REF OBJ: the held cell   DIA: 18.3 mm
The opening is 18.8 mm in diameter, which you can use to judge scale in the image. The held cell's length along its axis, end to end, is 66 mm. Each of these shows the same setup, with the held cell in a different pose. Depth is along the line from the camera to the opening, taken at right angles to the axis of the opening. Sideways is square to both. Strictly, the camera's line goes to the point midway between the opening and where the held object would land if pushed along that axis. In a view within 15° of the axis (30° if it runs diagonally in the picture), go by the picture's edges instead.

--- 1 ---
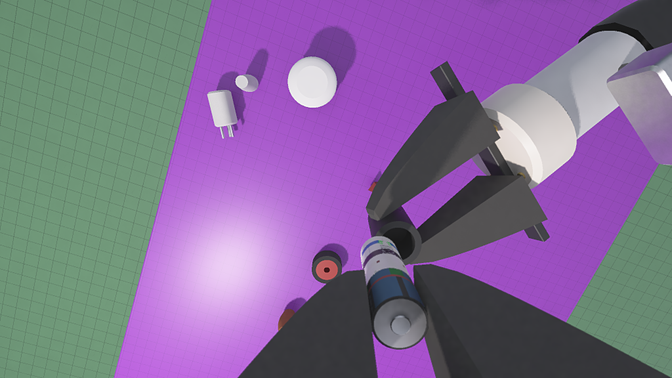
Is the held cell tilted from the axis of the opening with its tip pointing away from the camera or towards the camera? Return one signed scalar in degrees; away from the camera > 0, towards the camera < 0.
+2.1
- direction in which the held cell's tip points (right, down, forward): [-0.01, -0.15, 0.99]
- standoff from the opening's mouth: 12 mm

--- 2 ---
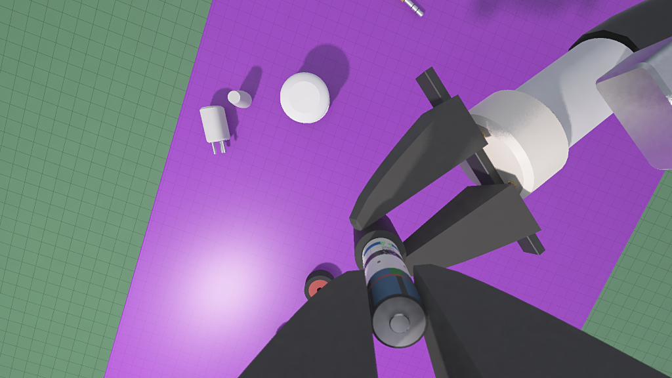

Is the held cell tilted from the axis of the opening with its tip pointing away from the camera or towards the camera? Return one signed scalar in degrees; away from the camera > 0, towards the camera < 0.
0.0
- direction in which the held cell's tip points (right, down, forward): [0.01, -0.12, 0.99]
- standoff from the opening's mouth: 0 mm

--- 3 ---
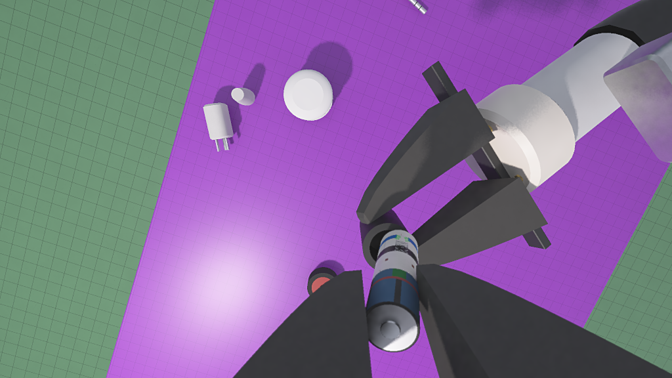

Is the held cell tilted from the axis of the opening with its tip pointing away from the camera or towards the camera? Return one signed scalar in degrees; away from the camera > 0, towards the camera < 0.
-1.7
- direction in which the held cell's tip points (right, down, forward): [0.19, -0.23, 0.96]
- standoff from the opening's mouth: 2 mm

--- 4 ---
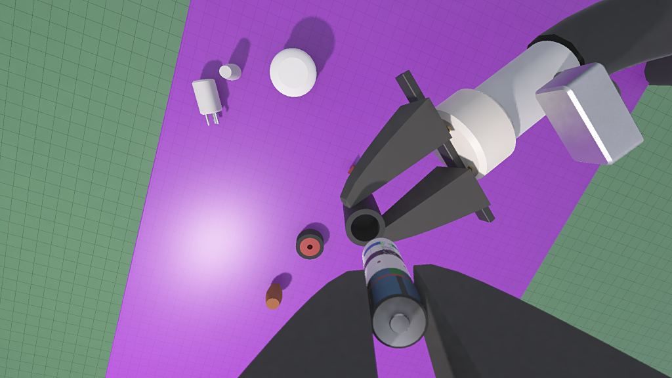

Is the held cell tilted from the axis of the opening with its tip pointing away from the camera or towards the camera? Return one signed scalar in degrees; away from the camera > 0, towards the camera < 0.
+8.3
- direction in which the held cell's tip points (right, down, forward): [0.01, -0.12, 0.99]
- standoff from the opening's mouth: 50 mm

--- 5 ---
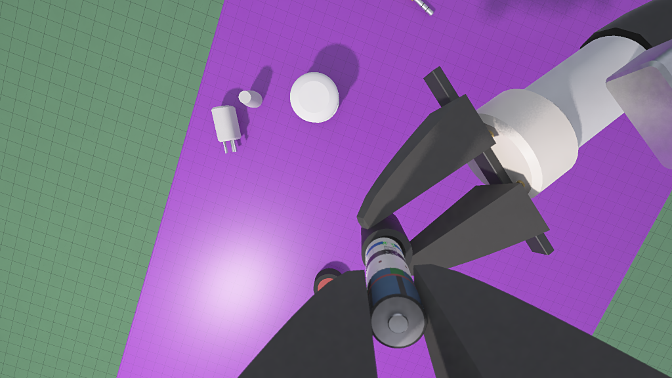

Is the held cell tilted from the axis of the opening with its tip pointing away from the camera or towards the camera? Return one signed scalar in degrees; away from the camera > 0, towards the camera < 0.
0.0
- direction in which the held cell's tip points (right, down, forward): [0.04, -0.13, 0.99]
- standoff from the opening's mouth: 2 mm

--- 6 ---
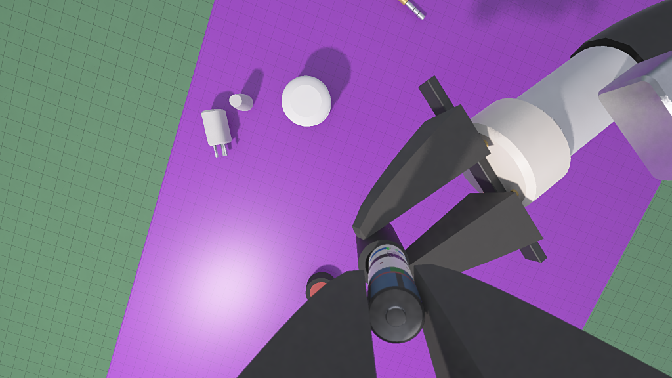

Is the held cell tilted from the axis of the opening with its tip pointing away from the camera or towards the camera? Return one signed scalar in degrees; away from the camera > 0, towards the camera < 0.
+6.2
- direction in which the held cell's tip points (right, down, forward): [0.08, -0.04, 1.00]
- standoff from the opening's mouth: 1 mm
